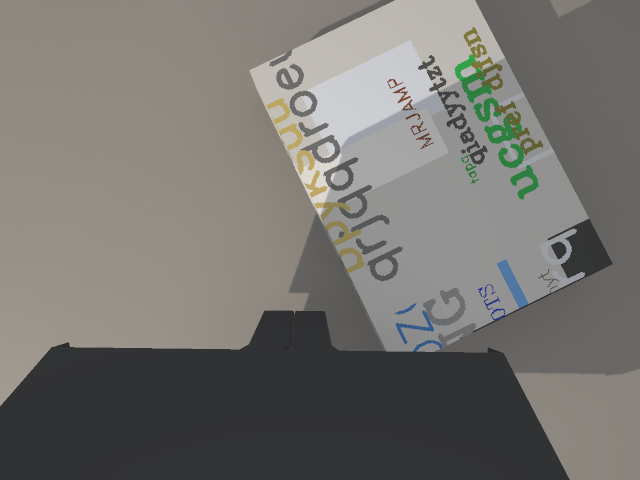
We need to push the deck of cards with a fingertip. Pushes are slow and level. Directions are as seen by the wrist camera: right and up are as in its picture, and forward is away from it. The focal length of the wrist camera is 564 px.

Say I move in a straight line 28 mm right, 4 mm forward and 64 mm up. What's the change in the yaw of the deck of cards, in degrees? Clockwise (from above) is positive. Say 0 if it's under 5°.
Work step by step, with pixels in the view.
The push goes from [295, 341] to [387, 127].
In the view, it goes mostly up.
The center of mass is at [422, 171].
The push's line passes left of the center of mass.
Pushing up, left of the center of mass, turns it clockwise.
Answer: 23

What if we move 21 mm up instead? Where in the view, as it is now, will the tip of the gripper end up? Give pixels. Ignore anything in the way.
[295, 269]

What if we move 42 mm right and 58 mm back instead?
[500, 396]

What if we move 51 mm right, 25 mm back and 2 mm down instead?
[493, 368]
